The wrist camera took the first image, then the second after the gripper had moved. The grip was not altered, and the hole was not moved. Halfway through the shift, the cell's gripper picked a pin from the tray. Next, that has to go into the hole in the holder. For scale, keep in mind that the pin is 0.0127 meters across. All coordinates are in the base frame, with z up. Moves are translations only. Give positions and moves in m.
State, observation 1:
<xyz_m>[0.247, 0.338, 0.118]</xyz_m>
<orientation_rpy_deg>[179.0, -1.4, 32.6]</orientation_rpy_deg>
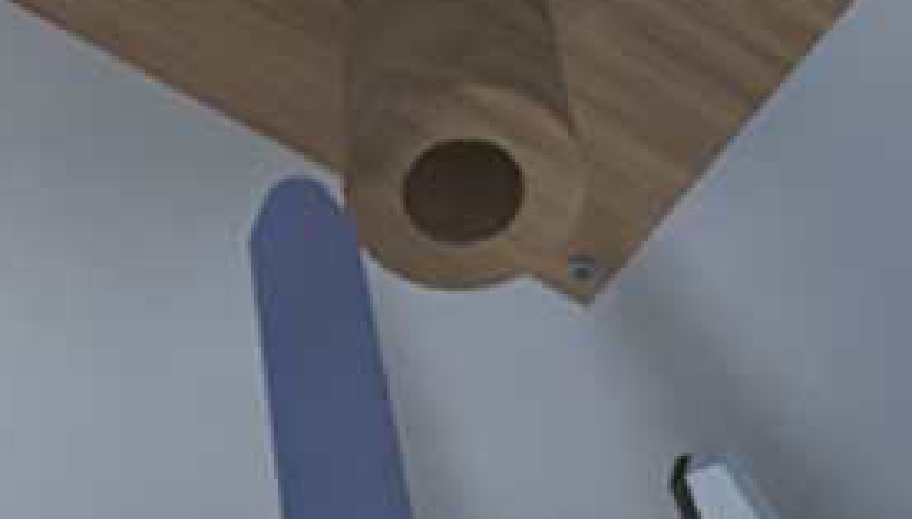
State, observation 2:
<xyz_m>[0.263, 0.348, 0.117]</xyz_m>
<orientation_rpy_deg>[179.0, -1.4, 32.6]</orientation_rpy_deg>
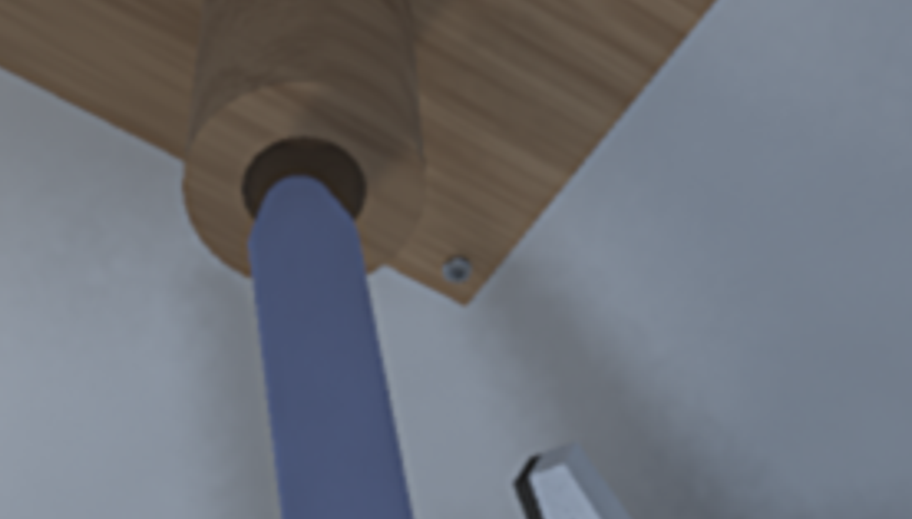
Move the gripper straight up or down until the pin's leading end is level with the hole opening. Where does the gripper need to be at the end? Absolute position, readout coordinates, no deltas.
[0.263, 0.348, 0.115]
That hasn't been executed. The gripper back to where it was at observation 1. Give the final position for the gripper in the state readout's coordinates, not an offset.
[0.247, 0.338, 0.118]
